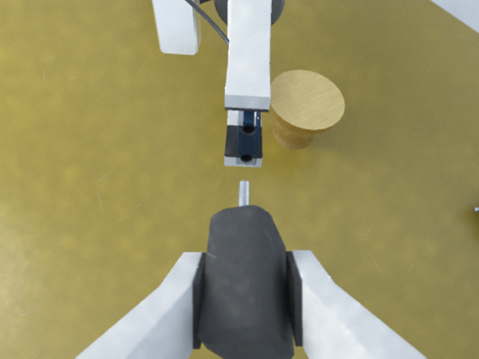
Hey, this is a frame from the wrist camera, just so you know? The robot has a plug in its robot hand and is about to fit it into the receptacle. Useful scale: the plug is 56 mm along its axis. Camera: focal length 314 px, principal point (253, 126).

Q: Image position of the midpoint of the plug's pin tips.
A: (250, 195)

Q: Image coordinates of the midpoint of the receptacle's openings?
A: (247, 145)

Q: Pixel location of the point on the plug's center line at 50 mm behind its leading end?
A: (250, 334)

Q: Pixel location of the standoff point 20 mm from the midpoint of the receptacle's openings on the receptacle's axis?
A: (246, 181)

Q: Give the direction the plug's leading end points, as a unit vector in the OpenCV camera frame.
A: [0.00, -0.69, 0.72]

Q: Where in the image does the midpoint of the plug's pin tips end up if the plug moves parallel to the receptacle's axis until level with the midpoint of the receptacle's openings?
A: (251, 157)

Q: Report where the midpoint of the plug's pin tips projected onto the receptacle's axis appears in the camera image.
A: (246, 184)

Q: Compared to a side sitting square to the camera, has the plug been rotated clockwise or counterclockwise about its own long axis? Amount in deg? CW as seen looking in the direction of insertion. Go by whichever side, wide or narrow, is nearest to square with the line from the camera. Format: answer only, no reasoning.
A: counterclockwise, 16 degrees

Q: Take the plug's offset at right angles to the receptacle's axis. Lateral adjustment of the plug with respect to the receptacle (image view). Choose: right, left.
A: Left

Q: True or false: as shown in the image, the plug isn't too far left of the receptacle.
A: True

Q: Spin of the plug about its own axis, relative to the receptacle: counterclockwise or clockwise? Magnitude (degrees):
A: counterclockwise, 20 degrees

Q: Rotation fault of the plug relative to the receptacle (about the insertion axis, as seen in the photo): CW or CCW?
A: CCW

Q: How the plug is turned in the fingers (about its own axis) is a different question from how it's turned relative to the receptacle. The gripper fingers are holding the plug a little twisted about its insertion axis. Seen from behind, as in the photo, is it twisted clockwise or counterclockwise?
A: Counterclockwise

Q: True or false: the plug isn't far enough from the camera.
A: False

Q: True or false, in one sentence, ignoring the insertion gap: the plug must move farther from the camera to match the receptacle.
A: False, it must not move farther from the camera.
